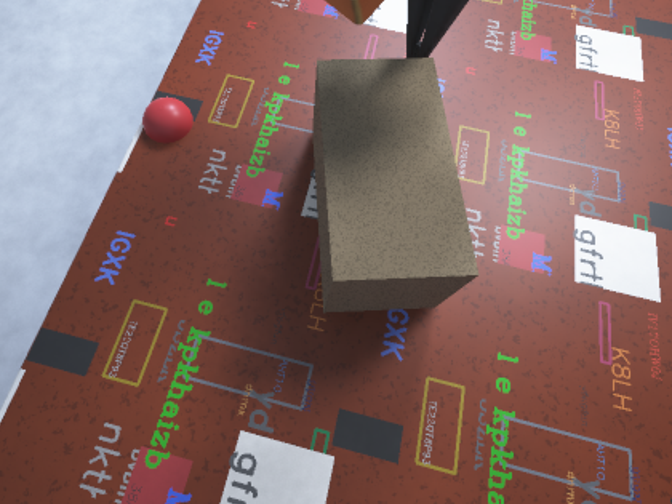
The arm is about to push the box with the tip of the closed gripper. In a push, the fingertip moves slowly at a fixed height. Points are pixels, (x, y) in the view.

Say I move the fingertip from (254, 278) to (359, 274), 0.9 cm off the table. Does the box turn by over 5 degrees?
Yes.
